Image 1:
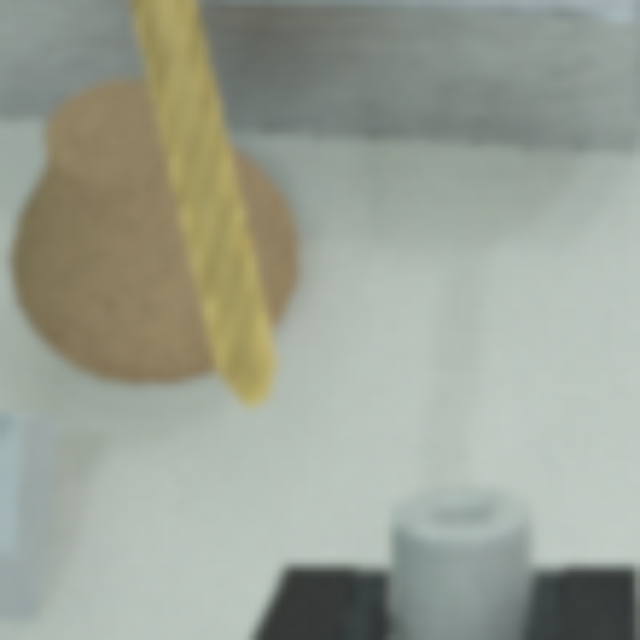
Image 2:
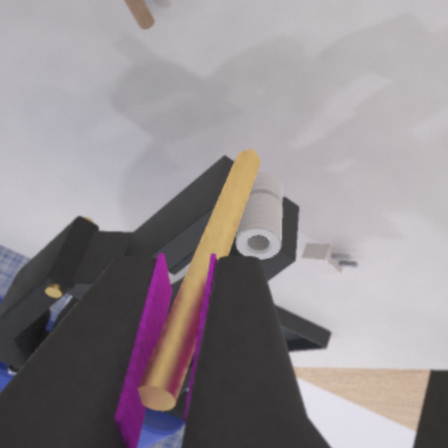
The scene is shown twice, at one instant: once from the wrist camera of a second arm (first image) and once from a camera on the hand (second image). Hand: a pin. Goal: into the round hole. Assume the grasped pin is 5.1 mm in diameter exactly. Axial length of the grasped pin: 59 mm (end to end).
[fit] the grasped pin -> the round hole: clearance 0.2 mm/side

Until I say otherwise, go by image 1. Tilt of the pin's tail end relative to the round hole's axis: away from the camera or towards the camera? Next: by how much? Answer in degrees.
Towards, 1.2°
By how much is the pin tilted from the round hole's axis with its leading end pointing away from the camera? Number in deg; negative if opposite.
1.2
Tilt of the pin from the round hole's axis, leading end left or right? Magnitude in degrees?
Right, 8.7°
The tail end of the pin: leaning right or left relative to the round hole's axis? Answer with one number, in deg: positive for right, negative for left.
-8.7
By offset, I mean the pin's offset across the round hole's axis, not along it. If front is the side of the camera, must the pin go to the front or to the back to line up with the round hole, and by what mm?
To the front, 24.3 mm.
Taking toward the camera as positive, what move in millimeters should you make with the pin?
24.3 mm
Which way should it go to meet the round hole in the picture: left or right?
Right
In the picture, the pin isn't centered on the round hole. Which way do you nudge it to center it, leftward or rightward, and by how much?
Rightward, 16.3 mm
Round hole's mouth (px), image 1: [461, 508]
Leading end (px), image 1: [255, 401]
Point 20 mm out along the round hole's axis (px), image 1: [452, 259]
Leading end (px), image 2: [251, 153]
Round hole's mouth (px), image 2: [258, 244]
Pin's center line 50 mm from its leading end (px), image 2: [177, 342]
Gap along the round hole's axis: 2.3 mm
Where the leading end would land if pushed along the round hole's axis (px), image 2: [251, 147]
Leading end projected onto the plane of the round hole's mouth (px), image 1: [257, 427]
